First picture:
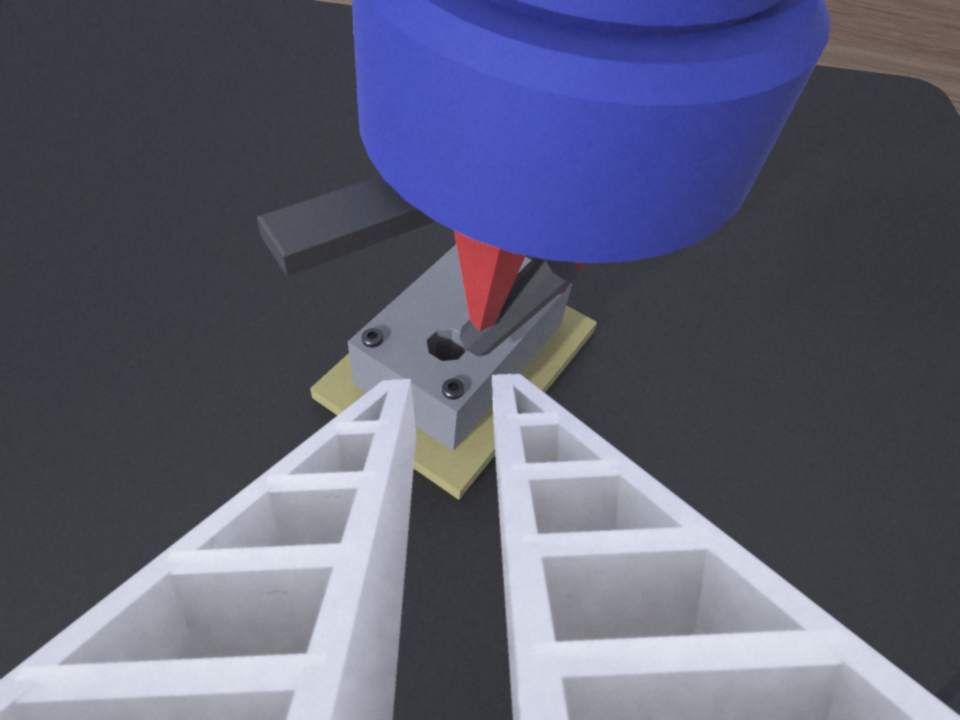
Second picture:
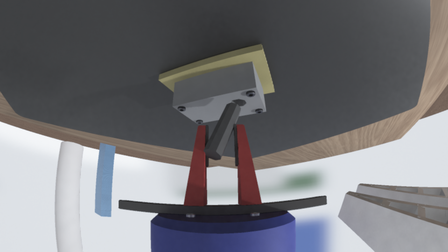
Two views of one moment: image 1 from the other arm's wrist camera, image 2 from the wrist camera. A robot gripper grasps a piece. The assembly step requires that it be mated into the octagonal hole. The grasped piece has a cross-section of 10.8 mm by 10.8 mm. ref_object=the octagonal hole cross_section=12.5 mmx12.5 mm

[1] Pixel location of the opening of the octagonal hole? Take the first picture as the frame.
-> [447, 344]
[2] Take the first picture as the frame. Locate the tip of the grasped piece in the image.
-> [475, 340]
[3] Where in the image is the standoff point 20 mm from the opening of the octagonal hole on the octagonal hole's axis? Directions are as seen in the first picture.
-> [450, 302]
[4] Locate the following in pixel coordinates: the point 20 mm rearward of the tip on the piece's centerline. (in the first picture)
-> [513, 305]
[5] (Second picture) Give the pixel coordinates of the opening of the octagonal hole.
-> [237, 103]
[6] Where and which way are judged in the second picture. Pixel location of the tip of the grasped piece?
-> [233, 108]
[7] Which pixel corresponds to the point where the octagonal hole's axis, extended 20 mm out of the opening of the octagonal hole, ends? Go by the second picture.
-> [239, 127]
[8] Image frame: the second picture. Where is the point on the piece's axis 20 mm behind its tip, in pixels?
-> [224, 128]
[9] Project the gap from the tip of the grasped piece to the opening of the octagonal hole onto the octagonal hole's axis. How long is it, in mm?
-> 9 mm
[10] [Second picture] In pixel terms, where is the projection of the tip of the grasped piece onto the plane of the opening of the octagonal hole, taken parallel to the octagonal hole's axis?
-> [232, 98]
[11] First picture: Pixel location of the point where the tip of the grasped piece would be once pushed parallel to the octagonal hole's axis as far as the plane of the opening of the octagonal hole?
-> [473, 357]
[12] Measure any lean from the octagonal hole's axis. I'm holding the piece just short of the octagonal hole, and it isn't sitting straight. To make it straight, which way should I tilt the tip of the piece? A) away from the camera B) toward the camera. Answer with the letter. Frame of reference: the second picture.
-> B
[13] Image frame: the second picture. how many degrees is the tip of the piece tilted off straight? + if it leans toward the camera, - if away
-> -21.2°
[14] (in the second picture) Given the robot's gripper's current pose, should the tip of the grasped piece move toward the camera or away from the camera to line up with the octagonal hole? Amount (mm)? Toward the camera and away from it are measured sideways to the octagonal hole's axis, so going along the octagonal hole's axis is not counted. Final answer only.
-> away, 9 mm
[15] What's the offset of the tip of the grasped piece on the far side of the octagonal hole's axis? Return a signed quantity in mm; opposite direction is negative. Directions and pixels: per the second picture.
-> -9
